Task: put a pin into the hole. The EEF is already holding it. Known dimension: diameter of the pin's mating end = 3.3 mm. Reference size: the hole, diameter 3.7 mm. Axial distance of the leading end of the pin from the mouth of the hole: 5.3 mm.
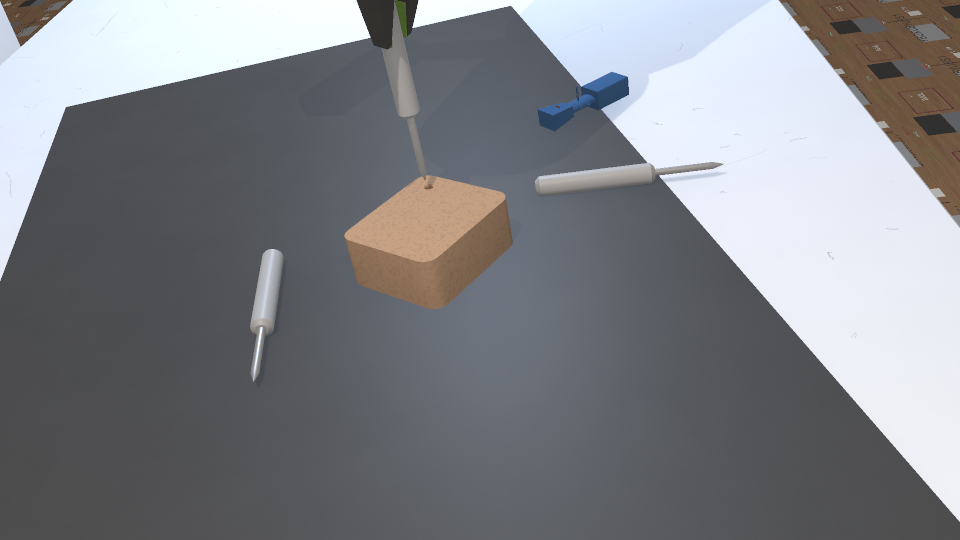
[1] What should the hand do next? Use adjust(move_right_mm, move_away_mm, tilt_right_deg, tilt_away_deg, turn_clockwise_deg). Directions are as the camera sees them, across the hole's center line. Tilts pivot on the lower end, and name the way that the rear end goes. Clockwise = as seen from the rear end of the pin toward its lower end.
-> adjust(1.0, 2.7, 1, 0, 0)

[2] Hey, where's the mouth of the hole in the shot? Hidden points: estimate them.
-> (428, 186)

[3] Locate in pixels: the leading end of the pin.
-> (425, 180)

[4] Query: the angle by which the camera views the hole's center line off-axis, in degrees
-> 61°

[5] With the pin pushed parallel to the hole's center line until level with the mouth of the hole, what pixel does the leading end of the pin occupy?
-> (427, 190)
